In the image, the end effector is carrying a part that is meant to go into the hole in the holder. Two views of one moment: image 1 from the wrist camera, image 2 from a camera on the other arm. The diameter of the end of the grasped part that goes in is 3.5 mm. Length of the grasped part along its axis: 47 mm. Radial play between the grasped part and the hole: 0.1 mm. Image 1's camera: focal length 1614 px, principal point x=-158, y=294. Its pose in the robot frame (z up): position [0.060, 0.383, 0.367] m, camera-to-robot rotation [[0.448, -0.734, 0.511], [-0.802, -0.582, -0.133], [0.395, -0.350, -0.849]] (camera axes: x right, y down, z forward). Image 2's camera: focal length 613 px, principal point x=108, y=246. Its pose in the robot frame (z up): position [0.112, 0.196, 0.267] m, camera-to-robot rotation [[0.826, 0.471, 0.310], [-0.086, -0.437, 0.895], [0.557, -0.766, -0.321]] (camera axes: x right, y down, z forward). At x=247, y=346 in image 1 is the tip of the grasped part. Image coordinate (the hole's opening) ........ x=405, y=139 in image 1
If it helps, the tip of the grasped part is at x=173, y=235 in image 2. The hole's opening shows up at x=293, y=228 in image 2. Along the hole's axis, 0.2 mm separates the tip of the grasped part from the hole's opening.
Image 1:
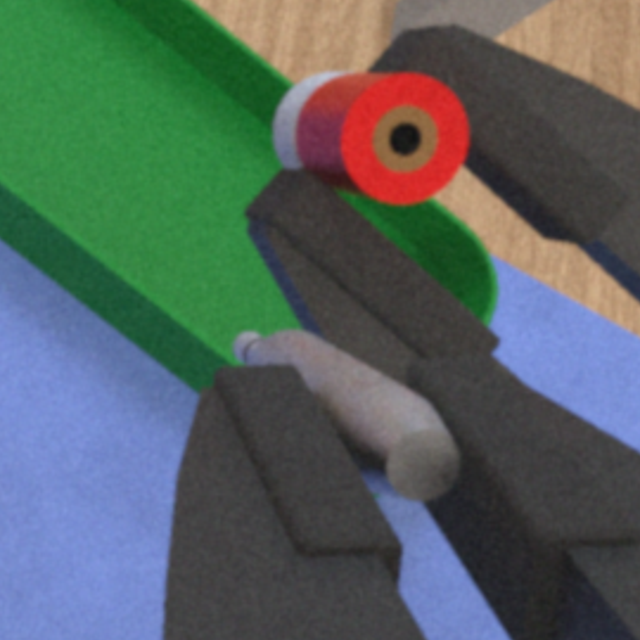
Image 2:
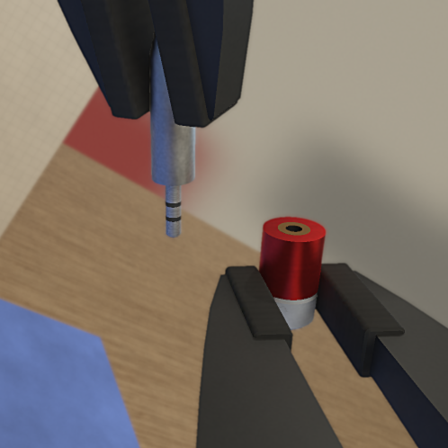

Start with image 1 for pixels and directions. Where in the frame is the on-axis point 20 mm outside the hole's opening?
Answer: x=489, y=148
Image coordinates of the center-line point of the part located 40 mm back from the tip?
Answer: x=390, y=443
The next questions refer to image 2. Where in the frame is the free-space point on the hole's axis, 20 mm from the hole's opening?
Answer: x=303, y=144
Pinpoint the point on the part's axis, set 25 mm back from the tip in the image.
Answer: x=172, y=128
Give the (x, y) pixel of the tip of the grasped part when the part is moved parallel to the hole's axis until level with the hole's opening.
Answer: x=173, y=236
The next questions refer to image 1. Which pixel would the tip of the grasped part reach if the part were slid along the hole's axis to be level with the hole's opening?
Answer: x=246, y=345
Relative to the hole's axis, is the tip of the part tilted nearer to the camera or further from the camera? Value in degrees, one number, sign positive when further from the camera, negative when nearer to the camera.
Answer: -1
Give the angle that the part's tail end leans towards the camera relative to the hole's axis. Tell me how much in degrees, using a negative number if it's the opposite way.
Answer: -1
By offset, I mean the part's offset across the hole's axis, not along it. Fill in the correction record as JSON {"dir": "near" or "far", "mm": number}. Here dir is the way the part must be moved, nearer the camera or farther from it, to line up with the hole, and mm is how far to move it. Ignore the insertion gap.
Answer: {"dir": "far", "mm": 9.4}
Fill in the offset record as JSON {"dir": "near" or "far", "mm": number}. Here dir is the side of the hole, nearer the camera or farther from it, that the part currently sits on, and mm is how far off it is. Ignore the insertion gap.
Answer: {"dir": "near", "mm": 9.4}
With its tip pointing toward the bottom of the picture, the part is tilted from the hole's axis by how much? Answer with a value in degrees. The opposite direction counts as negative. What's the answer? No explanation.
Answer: -2
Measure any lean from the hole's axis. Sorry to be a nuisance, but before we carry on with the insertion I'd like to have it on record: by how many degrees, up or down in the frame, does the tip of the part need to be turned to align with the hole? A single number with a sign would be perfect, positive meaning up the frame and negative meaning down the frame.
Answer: -2°
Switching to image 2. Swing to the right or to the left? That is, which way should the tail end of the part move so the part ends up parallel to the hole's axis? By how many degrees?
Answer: right, 1°
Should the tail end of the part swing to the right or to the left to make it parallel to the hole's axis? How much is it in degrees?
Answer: right, 1°
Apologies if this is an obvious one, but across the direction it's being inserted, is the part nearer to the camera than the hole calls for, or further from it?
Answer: nearer
